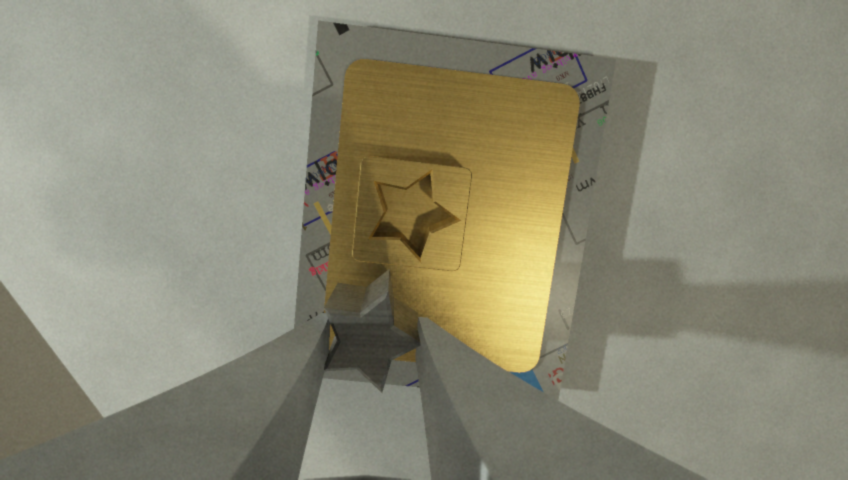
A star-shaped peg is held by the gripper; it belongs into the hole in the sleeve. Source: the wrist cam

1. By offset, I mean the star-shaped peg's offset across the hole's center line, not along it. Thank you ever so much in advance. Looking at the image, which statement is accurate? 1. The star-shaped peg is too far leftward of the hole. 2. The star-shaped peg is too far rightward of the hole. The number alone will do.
1

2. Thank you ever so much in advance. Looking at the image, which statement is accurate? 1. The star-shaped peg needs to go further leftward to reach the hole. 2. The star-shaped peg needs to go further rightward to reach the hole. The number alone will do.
2

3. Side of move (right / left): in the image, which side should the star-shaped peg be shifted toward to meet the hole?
Right

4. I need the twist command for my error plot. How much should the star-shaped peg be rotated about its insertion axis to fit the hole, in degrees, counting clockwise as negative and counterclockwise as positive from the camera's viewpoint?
-3°

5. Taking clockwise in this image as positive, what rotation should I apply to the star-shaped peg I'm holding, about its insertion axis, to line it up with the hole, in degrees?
+3°

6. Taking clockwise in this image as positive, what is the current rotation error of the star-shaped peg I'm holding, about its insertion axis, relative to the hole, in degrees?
-3°

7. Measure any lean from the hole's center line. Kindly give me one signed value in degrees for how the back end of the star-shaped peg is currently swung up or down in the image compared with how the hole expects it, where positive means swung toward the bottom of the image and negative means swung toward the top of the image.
-3°

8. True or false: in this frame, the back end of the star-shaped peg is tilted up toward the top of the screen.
True

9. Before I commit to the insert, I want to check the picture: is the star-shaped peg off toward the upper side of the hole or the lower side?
It's off toward the lower side in the picture.

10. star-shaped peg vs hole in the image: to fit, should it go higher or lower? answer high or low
high

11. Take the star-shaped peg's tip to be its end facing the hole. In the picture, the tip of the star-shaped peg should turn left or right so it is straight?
right

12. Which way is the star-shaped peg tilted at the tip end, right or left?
Left

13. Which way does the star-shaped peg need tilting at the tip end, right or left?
Right
